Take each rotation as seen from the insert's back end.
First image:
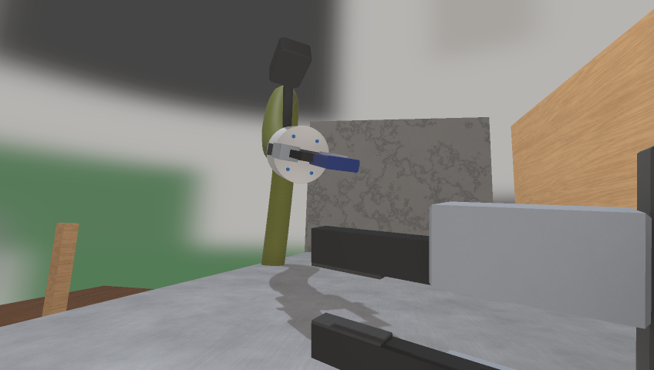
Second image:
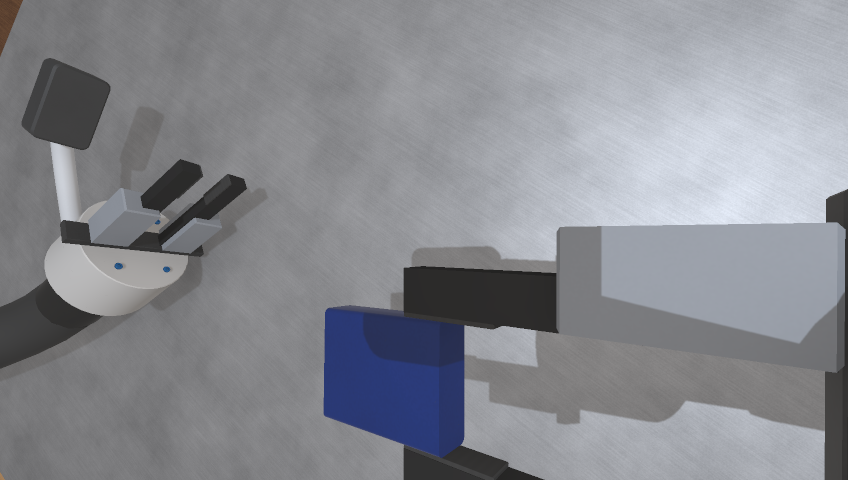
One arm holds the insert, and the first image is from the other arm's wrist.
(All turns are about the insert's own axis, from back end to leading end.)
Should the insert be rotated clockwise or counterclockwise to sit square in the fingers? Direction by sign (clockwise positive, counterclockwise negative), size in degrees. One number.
-2
